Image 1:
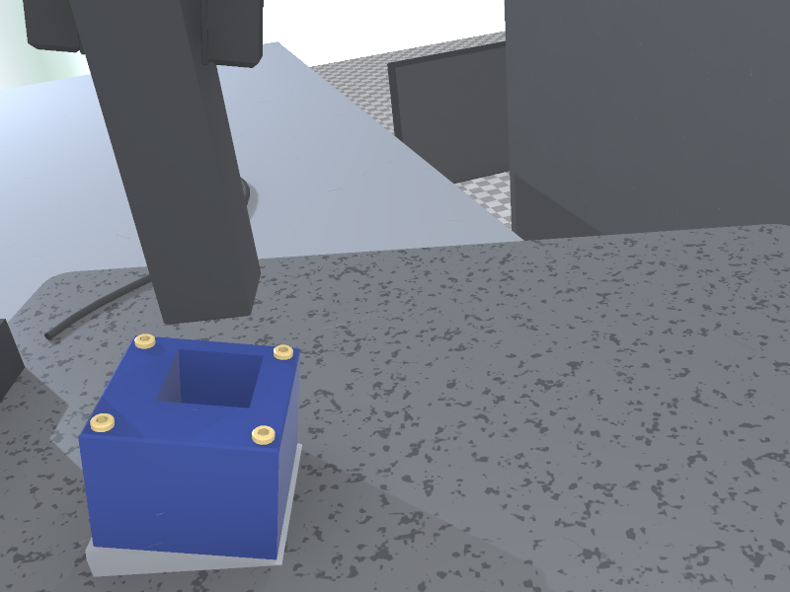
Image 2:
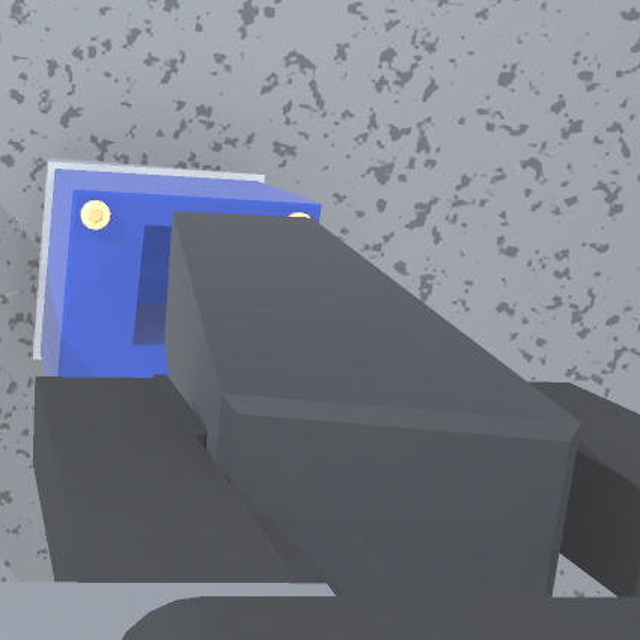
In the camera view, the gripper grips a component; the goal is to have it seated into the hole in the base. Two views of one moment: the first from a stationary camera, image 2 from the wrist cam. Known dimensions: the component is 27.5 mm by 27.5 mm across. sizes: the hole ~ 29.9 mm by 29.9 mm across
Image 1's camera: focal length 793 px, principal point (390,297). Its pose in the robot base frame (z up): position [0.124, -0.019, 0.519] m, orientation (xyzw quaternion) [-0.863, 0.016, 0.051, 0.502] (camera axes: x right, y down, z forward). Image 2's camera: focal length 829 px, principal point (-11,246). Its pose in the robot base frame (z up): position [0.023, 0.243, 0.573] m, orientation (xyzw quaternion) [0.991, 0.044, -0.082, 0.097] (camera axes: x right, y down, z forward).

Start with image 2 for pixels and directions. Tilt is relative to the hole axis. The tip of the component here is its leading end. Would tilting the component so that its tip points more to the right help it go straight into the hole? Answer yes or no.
no
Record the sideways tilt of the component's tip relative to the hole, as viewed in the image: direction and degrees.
Right, 11°
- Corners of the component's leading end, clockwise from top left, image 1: (185,286), (257,278), (248,315), (169,324)
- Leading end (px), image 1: (215,300)
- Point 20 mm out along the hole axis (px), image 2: (224,312)
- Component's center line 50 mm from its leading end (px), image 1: (179,155)
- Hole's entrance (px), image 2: (199,289)
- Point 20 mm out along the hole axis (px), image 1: (210,326)
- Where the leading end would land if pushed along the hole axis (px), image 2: (203,253)
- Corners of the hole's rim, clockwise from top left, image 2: (144,225), (268,232), (253,351), (132,345)
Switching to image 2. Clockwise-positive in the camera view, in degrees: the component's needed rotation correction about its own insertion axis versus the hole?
2°
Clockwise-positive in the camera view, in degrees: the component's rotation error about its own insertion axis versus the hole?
-2°
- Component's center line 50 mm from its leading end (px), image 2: (271,351)
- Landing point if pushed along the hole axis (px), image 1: (217,362)
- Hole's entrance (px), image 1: (212,377)
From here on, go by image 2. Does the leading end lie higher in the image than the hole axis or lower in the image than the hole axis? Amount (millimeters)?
Higher, 8.8 mm
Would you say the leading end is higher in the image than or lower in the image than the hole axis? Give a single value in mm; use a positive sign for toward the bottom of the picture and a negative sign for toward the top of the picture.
-8.8
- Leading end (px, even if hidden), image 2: (235,278)
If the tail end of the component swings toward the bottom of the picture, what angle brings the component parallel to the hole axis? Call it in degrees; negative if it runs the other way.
1
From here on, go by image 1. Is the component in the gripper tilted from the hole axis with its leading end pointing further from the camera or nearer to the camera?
Nearer
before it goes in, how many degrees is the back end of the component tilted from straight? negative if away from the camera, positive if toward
-2°
